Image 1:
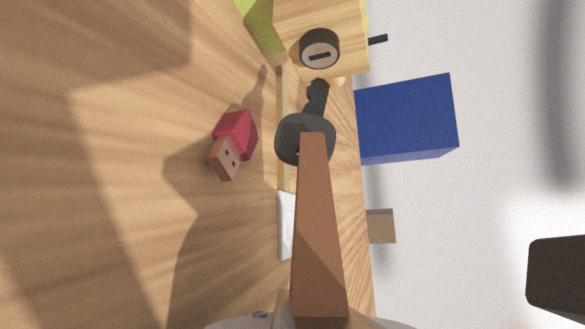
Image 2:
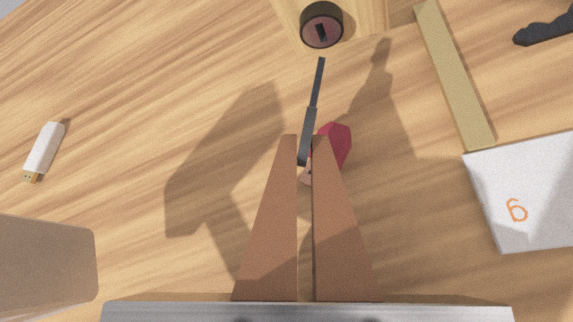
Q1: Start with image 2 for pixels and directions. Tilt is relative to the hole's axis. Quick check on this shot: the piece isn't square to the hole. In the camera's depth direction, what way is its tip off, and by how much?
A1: Toward the camera, 11°
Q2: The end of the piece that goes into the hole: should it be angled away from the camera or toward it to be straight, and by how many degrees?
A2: Away from the camera, 11°
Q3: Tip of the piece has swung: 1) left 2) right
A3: 2
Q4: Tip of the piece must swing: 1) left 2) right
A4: 1
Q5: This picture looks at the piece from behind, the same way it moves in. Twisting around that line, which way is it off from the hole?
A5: Clockwise.
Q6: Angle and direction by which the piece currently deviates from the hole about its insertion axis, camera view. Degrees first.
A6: 22° clockwise
